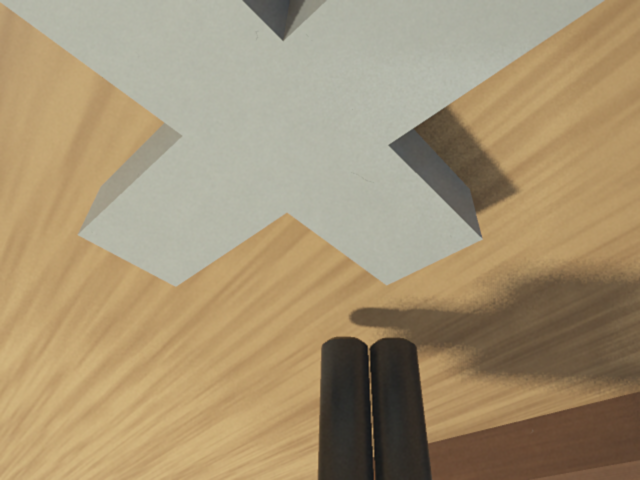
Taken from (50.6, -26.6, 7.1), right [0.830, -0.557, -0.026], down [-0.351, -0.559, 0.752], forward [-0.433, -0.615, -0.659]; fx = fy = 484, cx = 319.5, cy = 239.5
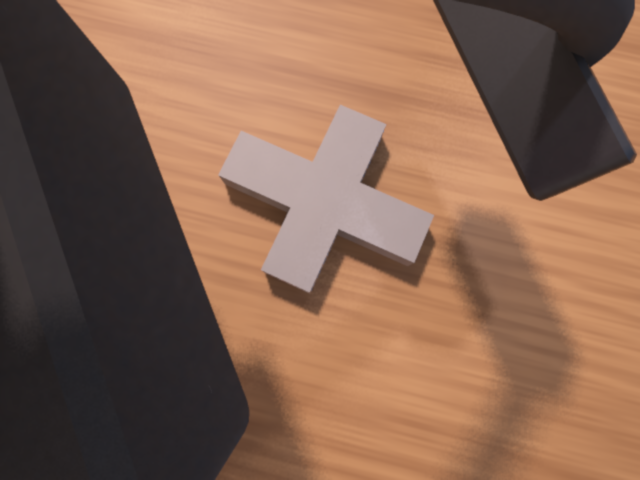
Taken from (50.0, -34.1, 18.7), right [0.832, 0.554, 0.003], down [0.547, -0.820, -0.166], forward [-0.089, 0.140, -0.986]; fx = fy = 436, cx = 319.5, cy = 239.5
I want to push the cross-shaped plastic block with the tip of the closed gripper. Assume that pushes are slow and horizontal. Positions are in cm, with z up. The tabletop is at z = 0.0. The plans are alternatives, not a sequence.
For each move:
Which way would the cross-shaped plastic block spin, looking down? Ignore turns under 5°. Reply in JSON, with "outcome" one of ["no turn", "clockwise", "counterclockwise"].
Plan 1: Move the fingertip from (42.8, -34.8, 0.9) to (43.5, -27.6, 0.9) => {"outcome": "clockwise"}
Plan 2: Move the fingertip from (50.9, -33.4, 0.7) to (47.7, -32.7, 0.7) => {"outcome": "clockwise"}
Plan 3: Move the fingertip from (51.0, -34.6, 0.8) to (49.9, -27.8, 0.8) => {"outcome": "counterclockwise"}
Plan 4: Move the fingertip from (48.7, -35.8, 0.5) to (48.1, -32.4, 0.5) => {"outcome": "no turn"}
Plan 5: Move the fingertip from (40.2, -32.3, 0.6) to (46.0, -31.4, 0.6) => {"outcome": "counterclockwise"}
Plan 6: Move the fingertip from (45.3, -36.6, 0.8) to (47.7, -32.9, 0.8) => {"outcome": "counterclockwise"}
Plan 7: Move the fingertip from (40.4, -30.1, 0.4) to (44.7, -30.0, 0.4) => {"outcome": "no turn"}
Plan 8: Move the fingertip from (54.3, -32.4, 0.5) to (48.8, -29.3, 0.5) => {"outcome": "counterclockwise"}
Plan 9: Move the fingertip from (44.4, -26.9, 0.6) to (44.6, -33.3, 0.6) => {"outcome": "counterclockwise"}
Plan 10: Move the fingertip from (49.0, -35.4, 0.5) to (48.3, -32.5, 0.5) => {"outcome": "no turn"}
